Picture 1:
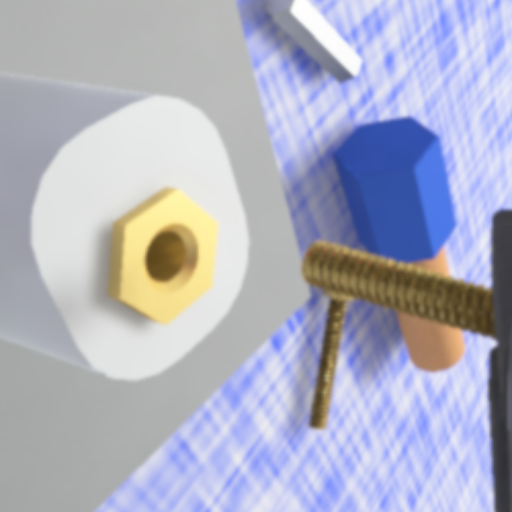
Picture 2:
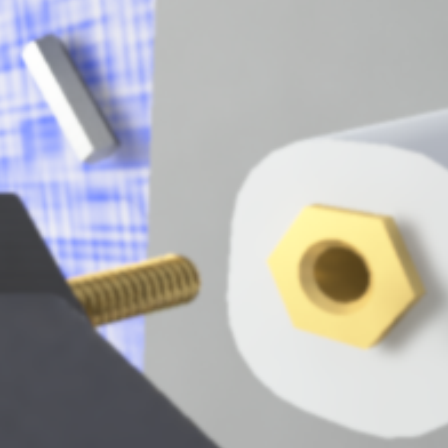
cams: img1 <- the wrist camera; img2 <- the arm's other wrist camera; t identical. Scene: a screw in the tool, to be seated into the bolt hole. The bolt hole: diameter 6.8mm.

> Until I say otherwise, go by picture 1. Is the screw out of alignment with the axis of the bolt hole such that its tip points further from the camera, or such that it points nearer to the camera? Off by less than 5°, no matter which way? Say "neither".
neither
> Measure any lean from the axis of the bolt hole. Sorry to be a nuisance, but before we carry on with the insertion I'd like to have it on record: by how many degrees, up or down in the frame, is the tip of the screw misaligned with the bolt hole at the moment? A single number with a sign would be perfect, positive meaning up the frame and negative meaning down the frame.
+2°
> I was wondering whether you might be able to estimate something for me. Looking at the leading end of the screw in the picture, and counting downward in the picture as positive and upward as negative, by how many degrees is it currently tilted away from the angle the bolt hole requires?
-2°
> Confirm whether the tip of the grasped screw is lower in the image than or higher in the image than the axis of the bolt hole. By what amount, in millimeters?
higher, 3.8 mm
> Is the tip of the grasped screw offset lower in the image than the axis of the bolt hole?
no
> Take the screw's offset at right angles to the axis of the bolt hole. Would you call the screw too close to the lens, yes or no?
No
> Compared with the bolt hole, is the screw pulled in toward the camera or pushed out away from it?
Pushed out
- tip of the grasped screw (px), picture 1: (314,262)
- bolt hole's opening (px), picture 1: (172,258)
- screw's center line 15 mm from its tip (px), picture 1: (417,292)
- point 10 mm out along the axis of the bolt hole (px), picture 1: (233,274)
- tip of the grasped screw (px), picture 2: (181,278)
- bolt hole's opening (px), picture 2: (334,277)
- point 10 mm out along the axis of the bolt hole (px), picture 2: (275,295)
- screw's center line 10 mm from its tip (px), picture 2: (116,294)
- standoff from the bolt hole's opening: 16.4 mm
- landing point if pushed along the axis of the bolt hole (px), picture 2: (277,250)
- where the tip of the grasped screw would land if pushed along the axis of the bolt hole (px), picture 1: (214,238)
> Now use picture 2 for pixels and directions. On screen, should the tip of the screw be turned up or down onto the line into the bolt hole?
up
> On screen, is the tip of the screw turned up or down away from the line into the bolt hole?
down
